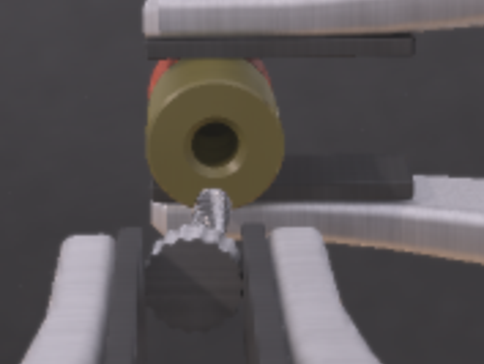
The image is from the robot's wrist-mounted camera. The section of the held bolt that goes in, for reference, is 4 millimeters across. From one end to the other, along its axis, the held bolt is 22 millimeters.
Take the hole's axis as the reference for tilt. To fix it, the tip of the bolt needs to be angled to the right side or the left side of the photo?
It needs to be angled to the left side.

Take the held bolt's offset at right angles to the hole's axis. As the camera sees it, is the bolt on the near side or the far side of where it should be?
the far side

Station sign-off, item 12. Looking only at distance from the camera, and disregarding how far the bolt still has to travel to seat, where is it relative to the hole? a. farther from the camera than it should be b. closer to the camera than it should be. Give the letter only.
a

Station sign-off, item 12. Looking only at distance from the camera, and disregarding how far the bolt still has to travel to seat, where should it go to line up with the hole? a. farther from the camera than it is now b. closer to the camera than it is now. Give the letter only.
b

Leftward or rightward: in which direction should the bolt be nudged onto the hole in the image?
Rightward

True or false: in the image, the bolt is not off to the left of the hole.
False
